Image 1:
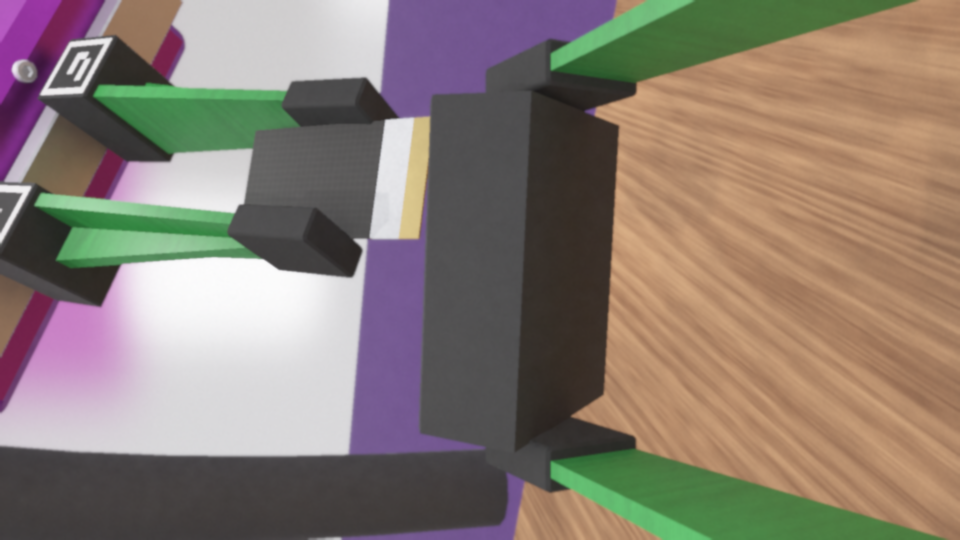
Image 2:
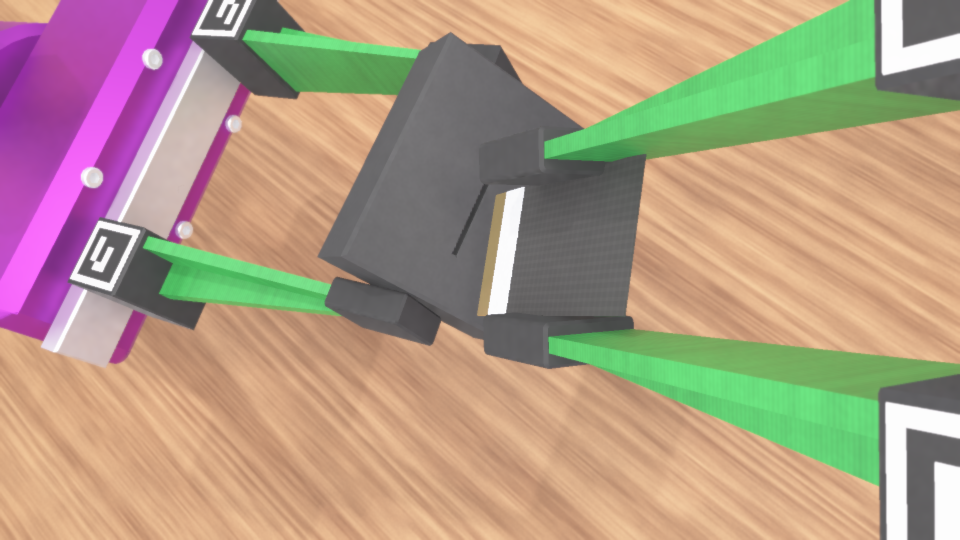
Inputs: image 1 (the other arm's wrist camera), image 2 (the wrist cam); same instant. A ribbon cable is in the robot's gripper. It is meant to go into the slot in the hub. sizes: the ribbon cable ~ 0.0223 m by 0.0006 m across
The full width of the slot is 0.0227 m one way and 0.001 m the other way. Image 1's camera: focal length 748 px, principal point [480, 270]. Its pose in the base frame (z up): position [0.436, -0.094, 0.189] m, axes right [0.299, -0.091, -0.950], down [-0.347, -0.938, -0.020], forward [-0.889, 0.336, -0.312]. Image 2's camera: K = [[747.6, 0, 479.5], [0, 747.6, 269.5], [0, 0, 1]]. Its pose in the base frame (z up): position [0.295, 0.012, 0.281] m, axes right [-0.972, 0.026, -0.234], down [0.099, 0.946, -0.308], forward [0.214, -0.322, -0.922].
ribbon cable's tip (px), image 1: [426, 177]
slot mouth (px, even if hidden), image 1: [485, 245]
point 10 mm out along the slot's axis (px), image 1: [434, 241]
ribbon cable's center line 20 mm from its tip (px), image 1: [333, 180]
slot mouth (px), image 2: [478, 203]
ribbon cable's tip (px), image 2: [487, 254]
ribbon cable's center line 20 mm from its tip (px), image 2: [548, 245]
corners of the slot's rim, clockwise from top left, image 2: [498, 153], [502, 155], [457, 255], [453, 253]
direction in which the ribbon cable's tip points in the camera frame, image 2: [-0.47, 0.05, 0.88]
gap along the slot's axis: 12.4 mm
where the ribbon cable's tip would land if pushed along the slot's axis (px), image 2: [457, 255]
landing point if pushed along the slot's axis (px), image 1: [489, 178]

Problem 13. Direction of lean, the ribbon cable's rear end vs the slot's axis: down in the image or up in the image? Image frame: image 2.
up

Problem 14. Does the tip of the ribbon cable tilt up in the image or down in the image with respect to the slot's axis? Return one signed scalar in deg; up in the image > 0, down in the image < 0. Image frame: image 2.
-4

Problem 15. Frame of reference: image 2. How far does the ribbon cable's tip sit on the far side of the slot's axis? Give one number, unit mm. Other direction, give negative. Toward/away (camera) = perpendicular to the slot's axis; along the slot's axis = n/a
-5.6

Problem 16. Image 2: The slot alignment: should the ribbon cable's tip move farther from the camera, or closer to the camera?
farther

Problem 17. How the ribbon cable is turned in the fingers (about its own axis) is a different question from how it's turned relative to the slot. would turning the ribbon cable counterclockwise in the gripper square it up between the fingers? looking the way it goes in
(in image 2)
yes

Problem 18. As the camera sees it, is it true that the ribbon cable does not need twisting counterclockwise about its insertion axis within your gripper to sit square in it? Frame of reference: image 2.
No

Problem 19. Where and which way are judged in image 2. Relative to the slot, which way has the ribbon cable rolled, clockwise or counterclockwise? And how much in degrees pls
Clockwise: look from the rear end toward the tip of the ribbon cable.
15° counterclockwise

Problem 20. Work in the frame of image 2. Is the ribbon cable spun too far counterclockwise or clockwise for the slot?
Counterclockwise
